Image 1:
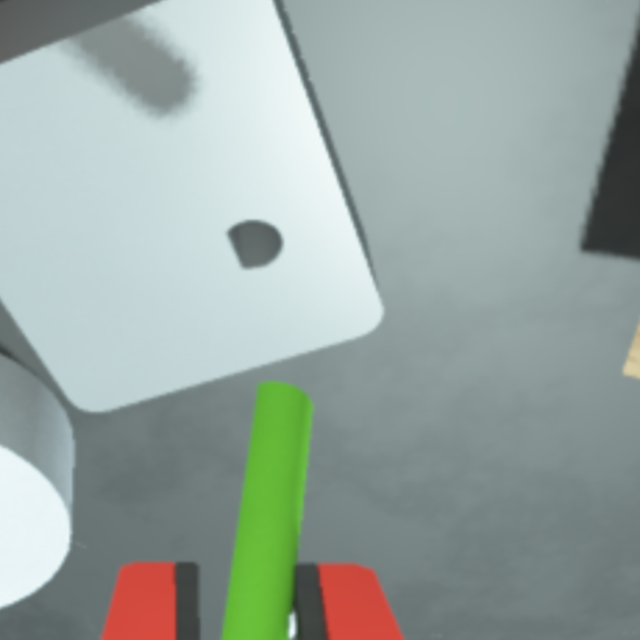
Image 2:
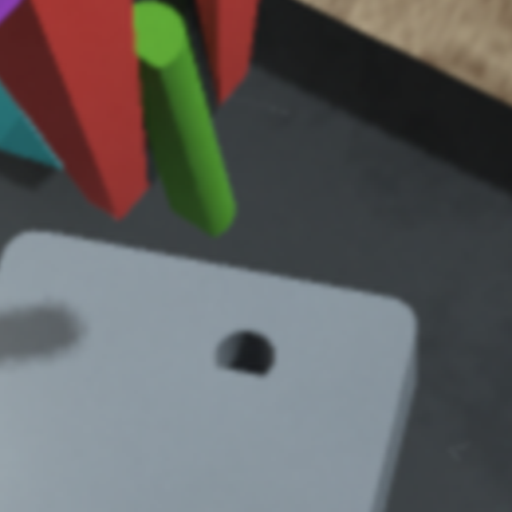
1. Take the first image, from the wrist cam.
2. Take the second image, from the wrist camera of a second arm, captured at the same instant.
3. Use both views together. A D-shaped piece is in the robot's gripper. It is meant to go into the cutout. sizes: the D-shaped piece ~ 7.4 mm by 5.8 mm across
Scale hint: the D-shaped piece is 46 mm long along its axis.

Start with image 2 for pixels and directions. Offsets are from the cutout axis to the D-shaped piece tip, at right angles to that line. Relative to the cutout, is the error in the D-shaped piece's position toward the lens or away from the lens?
Away from the lens
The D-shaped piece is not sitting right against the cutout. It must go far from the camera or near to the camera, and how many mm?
Near to the camera, by 2.7 mm.
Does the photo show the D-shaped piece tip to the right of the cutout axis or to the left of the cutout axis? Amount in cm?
Left, 0.29 cm
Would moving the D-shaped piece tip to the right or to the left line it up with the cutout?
Right
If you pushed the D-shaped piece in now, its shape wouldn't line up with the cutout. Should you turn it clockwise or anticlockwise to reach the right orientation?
Turn it anticlockwise.
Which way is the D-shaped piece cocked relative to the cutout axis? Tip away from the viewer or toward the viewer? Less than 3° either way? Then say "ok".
Away
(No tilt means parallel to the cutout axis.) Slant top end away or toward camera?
away
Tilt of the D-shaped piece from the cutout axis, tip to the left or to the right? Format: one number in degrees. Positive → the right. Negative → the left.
3.9
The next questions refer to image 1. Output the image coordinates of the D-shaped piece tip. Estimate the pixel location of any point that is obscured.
[276, 405]
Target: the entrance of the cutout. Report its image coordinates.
[251, 245]
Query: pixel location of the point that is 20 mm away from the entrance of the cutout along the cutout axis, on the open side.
[265, 358]
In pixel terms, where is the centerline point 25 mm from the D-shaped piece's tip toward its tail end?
[248, 619]
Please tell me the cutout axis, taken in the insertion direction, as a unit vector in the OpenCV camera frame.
[-0.01, -0.72, 0.69]
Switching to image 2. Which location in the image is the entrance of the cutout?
[244, 356]
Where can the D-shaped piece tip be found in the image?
[202, 209]
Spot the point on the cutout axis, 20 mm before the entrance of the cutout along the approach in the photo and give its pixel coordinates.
[235, 274]
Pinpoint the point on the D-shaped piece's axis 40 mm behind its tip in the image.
[155, 63]
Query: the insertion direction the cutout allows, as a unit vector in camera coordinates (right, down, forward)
[0.00, 0.48, 0.88]
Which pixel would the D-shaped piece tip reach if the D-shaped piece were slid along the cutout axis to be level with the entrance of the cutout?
[219, 340]
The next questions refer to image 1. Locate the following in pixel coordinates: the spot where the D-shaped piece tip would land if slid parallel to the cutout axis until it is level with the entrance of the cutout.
[253, 220]
